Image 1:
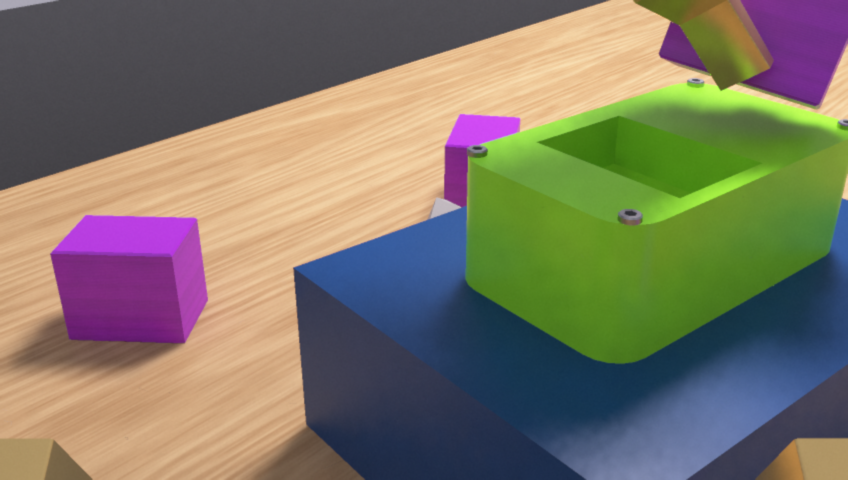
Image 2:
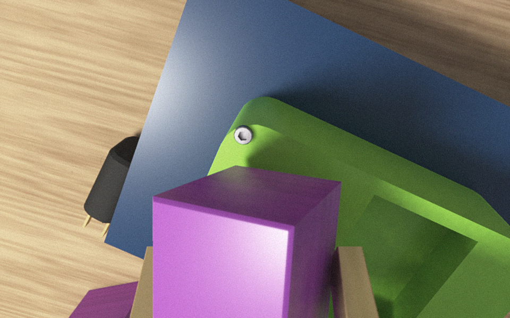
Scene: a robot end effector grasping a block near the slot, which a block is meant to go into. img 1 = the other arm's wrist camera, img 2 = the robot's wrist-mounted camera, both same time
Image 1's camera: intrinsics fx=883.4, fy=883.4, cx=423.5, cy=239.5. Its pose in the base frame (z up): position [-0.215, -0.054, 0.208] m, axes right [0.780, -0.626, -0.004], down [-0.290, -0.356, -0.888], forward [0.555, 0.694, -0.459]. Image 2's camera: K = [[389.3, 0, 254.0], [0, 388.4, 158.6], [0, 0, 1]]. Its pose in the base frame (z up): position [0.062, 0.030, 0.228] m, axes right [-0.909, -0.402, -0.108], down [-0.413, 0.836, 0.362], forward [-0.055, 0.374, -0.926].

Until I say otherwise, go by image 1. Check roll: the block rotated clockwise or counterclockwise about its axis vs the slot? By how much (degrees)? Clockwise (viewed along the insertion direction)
counterclockwise, 23.7°
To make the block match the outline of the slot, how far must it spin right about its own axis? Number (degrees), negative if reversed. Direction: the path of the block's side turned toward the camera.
-23.7
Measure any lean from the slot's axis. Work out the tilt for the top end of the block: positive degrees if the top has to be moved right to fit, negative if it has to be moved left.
-13.1°
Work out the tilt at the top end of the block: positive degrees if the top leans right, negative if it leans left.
+13.1°
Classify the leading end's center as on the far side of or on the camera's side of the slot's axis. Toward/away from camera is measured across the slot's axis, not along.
far side
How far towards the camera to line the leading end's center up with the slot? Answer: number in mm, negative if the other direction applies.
33
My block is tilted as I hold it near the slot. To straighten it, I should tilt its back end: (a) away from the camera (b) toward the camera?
b
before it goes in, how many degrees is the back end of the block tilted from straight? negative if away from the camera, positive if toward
-17.5°
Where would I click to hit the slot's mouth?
(646, 152)
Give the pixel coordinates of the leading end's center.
(740, 84)
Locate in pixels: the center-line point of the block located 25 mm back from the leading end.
(771, 7)
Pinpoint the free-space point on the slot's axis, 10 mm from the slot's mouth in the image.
(649, 121)
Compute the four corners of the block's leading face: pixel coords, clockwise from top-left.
(660, 57), (815, 106), (816, 109), (676, 65)
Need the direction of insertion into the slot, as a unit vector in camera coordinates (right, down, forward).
[0.00, 0.89, 0.46]
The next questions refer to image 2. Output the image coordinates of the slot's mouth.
(384, 276)
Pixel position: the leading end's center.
(281, 246)
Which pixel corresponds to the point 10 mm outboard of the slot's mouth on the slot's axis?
(390, 295)
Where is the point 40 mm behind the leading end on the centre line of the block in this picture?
(218, 310)
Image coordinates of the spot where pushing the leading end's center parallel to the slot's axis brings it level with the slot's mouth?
(283, 225)
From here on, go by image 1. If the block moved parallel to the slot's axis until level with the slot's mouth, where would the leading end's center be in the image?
(733, 124)
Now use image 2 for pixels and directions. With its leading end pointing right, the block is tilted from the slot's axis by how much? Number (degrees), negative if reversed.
16.7
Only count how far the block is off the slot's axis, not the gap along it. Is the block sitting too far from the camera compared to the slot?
No
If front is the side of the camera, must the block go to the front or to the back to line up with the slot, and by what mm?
To the back, 26 mm.
